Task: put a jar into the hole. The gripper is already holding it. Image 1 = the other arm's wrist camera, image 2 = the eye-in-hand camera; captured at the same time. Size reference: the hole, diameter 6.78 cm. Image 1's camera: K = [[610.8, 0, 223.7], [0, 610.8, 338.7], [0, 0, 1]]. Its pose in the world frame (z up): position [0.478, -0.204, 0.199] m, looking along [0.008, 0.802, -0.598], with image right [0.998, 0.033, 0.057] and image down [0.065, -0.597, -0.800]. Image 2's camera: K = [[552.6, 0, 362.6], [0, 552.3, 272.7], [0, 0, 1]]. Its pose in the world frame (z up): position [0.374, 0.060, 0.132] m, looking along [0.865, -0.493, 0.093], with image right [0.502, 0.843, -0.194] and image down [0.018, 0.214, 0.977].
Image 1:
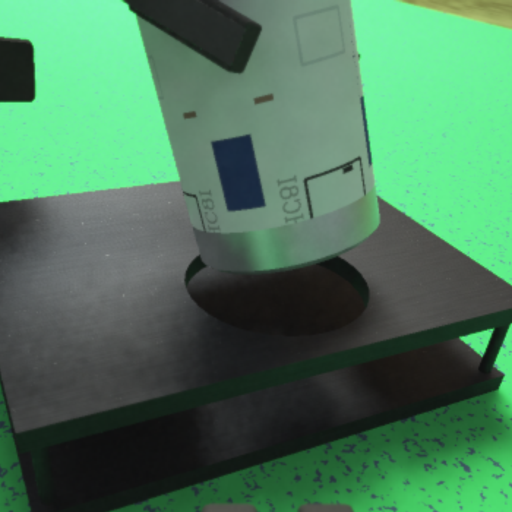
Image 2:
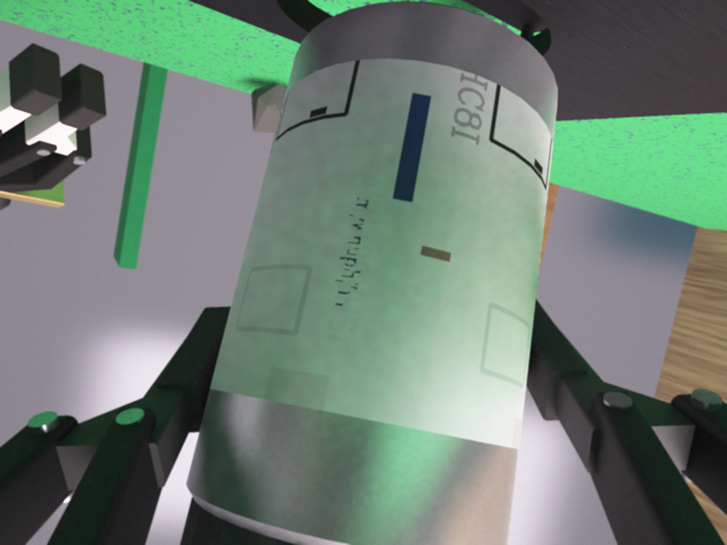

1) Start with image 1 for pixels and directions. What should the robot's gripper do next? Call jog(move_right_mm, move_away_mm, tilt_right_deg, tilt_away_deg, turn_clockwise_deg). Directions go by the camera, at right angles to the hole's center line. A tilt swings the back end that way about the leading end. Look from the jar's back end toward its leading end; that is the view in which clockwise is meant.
jog(-2.4, -5.5, 18, -8, 0)
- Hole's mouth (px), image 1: (276, 281)
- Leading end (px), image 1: (288, 240)
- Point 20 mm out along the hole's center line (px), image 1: (283, 232)
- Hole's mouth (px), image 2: (410, 28)
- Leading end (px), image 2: (422, 91)
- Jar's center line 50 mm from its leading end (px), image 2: (387, 281)
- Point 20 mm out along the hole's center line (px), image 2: (394, 109)
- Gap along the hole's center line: 14 mm
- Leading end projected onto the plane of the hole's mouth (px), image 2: (434, 32)
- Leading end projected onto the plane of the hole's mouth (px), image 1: (284, 274)
